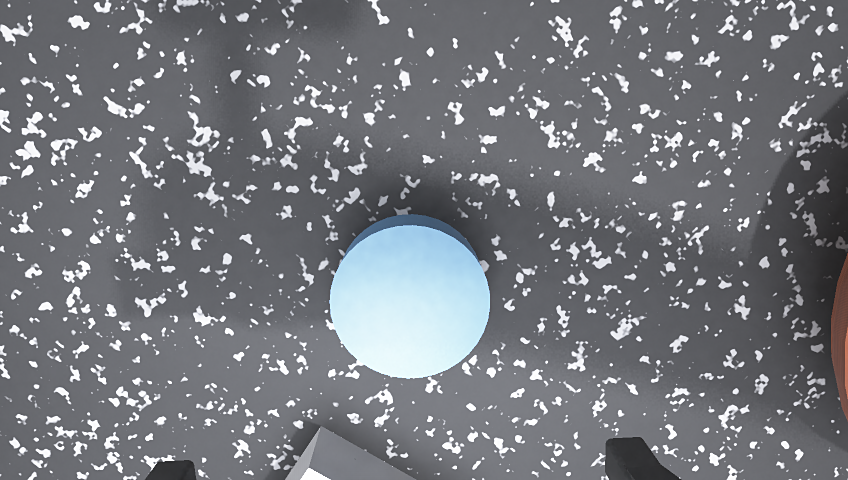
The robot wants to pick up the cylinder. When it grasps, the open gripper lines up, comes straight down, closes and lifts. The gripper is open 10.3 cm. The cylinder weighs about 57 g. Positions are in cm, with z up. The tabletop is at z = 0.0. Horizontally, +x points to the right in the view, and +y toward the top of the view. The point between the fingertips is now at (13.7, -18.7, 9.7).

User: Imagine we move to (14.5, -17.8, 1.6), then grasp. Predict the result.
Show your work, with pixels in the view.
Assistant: Open fingertips: (290, 329) and (558, 316)
Their height above the table: 1.6 cm
Way in: clear.
The fingers overlap it by 0.7 cm from their tips.
Width at the pads: 5.6 cm
Once gripped, the pads press on it about 10° from head-on.
Weight: about 57 g
Center of mass: (410, 294), 1.0 cm horizontally from the middle of where it's gripped
The pads can hold that.
Answer: It's held firmly, and lifts cleanly.
